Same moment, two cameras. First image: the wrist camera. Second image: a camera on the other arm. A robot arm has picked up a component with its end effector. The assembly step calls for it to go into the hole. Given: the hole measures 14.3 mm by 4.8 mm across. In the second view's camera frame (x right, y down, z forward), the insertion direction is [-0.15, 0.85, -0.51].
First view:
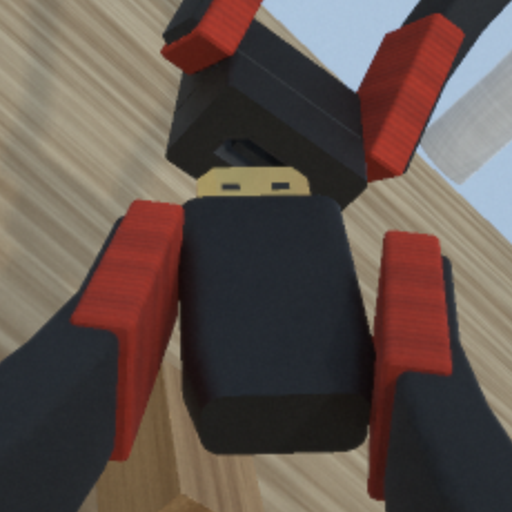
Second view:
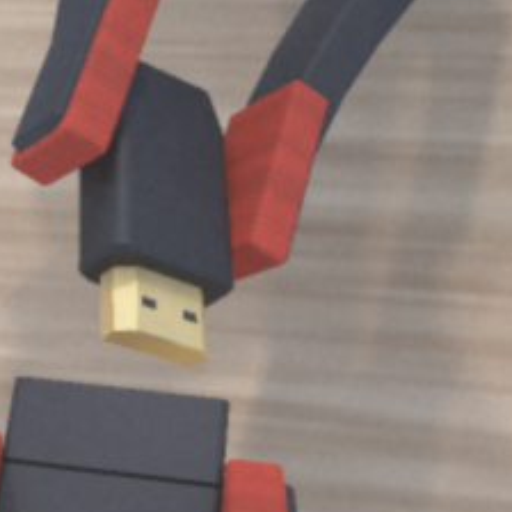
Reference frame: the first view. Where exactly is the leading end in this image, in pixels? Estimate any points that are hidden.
(252, 180)
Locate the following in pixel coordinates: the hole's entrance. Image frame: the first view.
(266, 170)
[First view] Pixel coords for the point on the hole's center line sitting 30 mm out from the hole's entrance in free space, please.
(257, 320)
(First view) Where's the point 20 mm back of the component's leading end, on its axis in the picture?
(266, 288)
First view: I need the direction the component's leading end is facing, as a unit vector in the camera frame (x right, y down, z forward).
[-0.06, -0.48, 0.87]
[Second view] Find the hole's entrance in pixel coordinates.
(120, 415)
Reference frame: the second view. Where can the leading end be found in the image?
(159, 348)
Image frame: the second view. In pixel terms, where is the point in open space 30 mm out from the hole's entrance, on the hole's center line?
(147, 207)
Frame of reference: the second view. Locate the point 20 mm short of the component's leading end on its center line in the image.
(154, 207)
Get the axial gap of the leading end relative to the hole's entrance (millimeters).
8.2 mm
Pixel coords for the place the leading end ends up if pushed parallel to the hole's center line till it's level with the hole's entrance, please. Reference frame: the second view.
(152, 411)
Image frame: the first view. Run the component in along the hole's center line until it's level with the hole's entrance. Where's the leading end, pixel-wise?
(254, 145)
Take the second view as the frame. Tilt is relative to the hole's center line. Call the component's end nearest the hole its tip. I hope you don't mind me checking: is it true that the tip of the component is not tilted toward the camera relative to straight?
Yes
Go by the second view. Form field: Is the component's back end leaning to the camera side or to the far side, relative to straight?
The back end leans 2° to the camera side.
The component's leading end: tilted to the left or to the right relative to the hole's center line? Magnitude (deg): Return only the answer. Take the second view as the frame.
Right, 7°
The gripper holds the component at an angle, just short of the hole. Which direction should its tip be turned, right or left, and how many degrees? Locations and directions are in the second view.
Left, 7 degrees
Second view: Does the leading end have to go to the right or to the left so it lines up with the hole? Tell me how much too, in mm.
Left, 3.6 mm
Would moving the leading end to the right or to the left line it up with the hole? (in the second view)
Left
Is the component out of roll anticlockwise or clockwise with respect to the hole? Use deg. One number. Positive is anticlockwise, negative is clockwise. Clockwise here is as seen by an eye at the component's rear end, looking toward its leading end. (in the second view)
+36
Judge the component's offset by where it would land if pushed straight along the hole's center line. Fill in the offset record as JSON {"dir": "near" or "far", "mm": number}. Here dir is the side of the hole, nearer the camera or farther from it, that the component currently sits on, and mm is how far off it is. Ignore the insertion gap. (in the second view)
{"dir": "near", "mm": 2.2}
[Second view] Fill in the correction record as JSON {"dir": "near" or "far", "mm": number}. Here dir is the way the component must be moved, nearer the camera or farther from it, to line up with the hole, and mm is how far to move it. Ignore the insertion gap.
{"dir": "far", "mm": 2.2}
